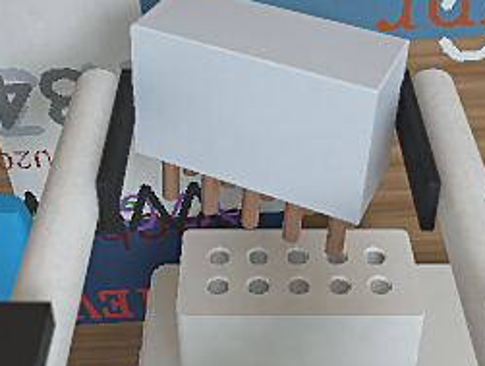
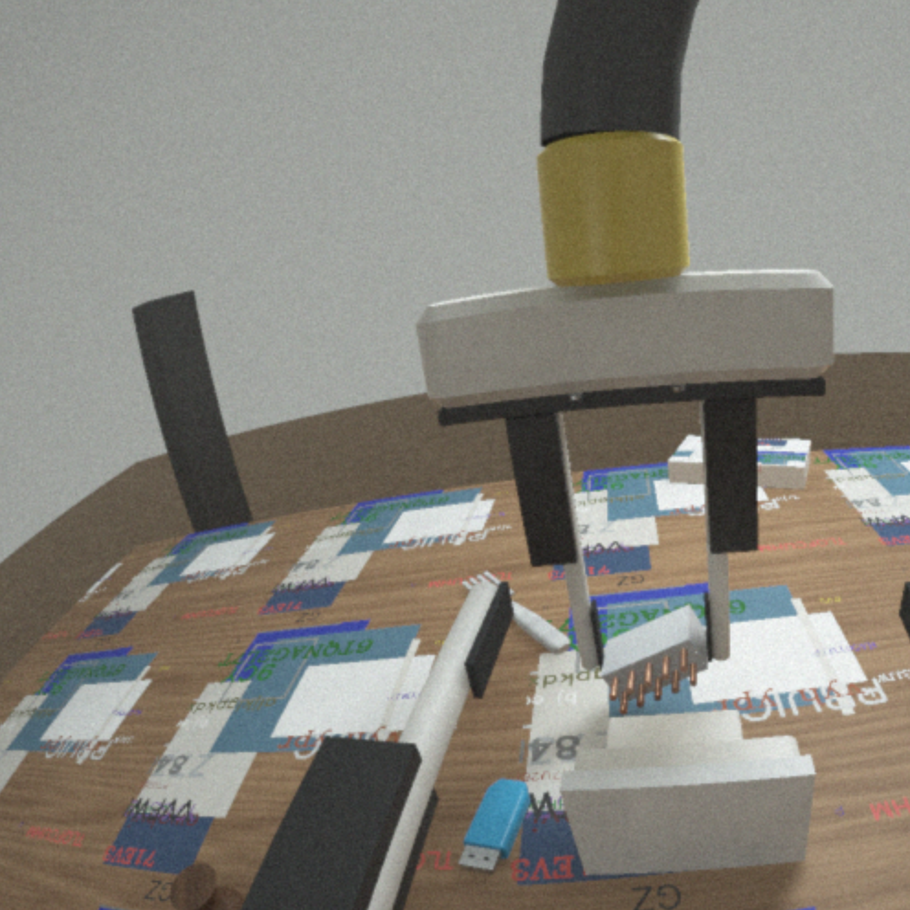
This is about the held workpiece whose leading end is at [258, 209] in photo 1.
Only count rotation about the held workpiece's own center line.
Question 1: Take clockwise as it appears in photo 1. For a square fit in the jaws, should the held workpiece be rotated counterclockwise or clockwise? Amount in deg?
Counterclockwise, 24°
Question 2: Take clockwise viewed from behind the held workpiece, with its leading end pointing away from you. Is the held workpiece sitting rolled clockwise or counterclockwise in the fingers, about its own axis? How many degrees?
Clockwise, 24°
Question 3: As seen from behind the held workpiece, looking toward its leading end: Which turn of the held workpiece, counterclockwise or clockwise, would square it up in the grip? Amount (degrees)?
Counterclockwise, 24°
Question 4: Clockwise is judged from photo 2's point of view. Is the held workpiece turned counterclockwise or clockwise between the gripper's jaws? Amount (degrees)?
Counterclockwise, 24°
